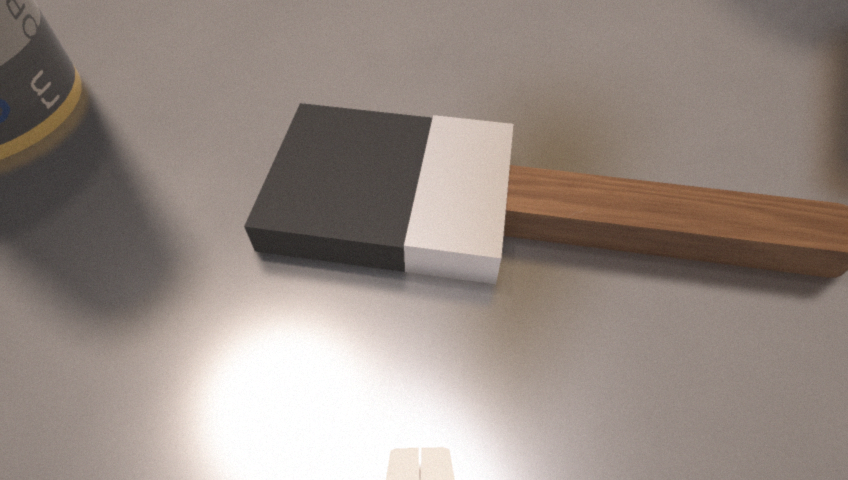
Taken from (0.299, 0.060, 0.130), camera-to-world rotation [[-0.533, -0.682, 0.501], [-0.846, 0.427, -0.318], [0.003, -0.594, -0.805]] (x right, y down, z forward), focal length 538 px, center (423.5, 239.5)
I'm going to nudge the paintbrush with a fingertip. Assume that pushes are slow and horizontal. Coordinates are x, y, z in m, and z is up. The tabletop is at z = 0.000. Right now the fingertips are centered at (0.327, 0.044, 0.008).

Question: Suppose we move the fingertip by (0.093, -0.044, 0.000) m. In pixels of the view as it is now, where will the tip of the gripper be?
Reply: (383, 130)

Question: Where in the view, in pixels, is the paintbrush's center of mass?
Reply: (490, 197)

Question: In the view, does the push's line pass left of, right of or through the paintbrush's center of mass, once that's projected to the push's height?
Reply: Left of it

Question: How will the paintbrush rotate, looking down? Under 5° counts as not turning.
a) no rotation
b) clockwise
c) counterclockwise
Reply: b

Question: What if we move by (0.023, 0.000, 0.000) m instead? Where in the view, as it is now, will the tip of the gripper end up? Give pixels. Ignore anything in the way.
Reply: (369, 369)
